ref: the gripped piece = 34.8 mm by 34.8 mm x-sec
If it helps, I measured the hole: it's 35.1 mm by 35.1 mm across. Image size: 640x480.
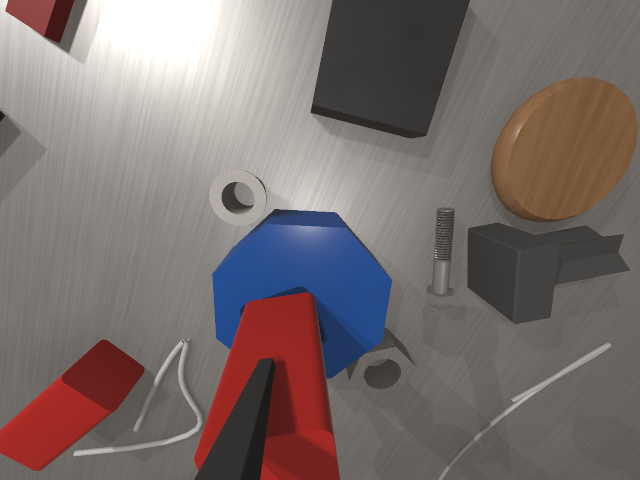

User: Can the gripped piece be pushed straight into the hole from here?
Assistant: Not yet. Roll the gripped piece 11° counterclockwise, as seen from its rear end. Then push it straight in.

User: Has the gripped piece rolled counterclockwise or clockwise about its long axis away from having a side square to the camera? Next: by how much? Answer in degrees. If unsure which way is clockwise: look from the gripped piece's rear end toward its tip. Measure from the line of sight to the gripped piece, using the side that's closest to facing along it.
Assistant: counterclockwise, 13°
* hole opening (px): (284, 325)
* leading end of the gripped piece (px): (284, 326)
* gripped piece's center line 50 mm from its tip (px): (278, 416)
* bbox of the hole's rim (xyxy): [238, 286, 327, 361]

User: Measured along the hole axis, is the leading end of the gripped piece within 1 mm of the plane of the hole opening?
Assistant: yes
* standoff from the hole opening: 1 mm
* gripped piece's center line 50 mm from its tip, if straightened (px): (276, 415)
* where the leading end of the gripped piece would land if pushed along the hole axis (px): (284, 325)
